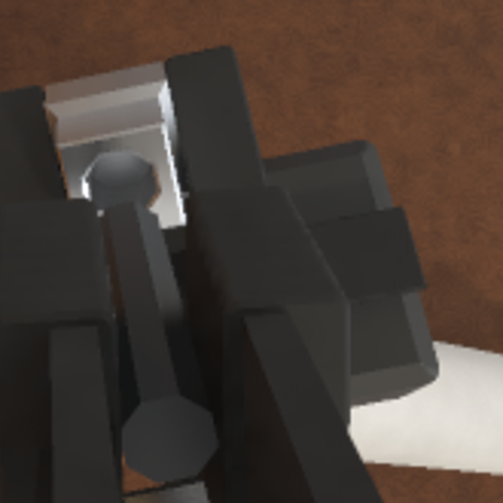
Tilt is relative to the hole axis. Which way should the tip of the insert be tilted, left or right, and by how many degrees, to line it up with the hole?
Right, 3 degrees
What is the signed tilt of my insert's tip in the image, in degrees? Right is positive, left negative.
-3°
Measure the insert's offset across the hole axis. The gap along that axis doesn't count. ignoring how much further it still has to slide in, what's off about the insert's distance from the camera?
it's too far
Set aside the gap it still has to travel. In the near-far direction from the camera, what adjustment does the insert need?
Move it nearer the camera.
